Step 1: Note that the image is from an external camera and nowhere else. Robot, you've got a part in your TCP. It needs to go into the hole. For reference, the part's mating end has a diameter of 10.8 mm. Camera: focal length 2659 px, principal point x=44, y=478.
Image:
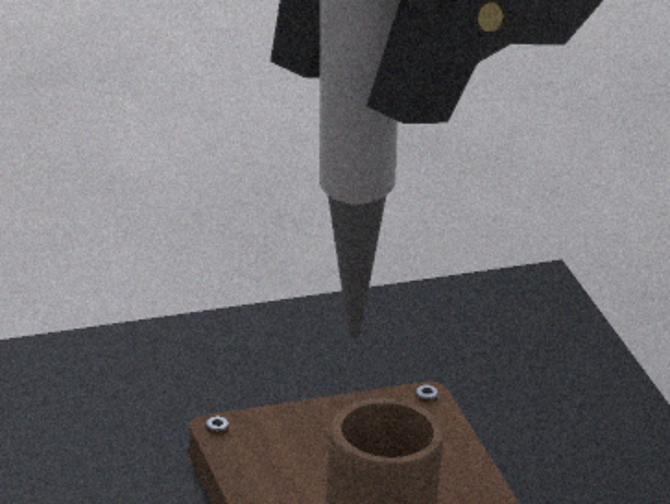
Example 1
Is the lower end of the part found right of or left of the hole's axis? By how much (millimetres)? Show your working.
Bottom at x=354, y=334, hole at x=387, y=429
Gap along the axis ≈ 18.3 mm
Pushed straight in, it lands at x=347, y=415
Its miss has a component of 40.8 px left
Scale that way ≈ 5.41 px/mm
Offset = 40.8 / 5.41 = 7.5 mm
Final answer: 7.5 mm left
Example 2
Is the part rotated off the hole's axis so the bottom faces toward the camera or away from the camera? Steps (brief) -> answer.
If it were straight, the part would be seen about 56° from end-on
It's seen about 52° from end-on
Its tail end leans 56 - 52 = 4° toward the camera, so its bottom points away from the camera
Final answer: Away
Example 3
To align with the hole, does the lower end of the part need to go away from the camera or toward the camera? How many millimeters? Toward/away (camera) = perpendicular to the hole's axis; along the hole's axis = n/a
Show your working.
Bottom at x=354, y=334, hole at x=387, y=429
Gap along the axis ≈ 18.3 mm
Pushed straight in, it lands at x=347, y=415
Its miss has a component of 11.2 px away from the camera
Scale that way ≈ 3.15 px/mm
Offset = 11.2 / 3.15 = 3.6 mm
Final answer: 3.6 mm toward
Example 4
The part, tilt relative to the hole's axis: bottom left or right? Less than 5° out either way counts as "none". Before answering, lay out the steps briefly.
Bottom at x=354, y=334
50 mm back along its center line: x=358, y=102
If it were straight, that would be at x=373, y=93
The difference has a component of 13.4 px left
At about 5.89 px/mm, that's 13.4 / 5.89 = 2.3 mm
Its tail end leans asin(2.3 / 50) = 3° that way, so its bottom points right
Final answer: none
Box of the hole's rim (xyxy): [341, 403, 433, 457]
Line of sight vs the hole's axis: 54°
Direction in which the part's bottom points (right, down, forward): [0.06, 0.75, 0.65]
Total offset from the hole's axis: 8.3 mm
